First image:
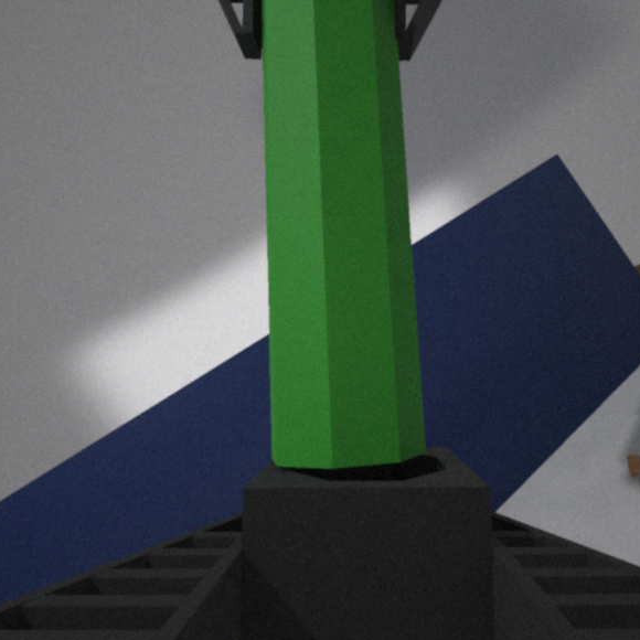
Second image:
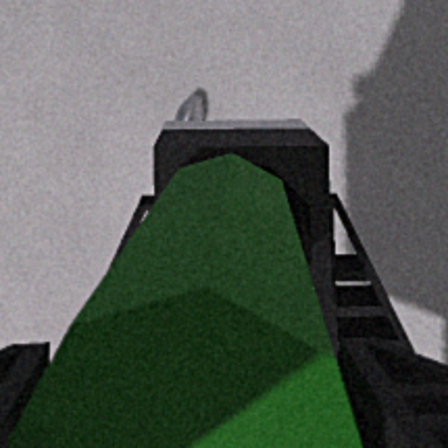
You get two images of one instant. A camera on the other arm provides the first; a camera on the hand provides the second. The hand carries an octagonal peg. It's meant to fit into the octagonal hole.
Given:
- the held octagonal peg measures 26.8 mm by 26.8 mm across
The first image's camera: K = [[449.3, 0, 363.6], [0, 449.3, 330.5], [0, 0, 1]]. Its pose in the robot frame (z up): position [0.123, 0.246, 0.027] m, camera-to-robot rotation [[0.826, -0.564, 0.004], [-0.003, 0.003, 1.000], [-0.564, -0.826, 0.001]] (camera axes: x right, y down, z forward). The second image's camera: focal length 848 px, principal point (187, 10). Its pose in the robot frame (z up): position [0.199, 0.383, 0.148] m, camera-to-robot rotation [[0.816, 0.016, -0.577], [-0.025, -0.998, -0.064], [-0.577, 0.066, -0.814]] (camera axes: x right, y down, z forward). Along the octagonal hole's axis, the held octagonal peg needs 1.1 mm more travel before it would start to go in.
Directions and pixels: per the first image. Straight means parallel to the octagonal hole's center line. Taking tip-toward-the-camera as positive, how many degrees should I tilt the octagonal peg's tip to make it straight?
-2 degrees
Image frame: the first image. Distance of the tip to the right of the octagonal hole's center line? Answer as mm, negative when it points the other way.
-3.5
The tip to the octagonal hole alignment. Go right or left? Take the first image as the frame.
right
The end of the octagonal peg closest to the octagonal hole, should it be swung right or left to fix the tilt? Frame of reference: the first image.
It should be swung left.
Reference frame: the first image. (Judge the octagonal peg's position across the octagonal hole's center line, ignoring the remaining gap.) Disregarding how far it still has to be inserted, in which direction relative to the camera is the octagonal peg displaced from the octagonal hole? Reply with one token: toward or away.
away
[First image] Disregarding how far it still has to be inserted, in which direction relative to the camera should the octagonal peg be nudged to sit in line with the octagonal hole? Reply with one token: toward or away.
toward
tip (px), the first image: (347, 455)
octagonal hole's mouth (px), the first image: (366, 463)
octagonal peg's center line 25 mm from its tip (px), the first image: (341, 322)
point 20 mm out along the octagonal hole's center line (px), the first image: (365, 352)
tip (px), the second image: (224, 226)
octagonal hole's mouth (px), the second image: (242, 234)
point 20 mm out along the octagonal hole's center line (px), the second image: (247, 261)
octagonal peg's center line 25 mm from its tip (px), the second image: (220, 253)
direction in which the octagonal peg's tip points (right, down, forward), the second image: [0.07, 0.07, 1.00]
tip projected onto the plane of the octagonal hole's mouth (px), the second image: (224, 224)
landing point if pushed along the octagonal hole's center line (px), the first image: (347, 461)
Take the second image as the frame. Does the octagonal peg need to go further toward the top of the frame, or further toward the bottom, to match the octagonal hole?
Further toward the bottom
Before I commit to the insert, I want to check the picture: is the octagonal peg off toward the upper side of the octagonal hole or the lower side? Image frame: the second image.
It's off toward the upper side in the picture.
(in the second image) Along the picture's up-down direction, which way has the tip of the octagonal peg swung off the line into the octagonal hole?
Downward
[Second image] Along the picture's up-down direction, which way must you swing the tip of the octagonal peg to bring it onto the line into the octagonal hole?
Upward
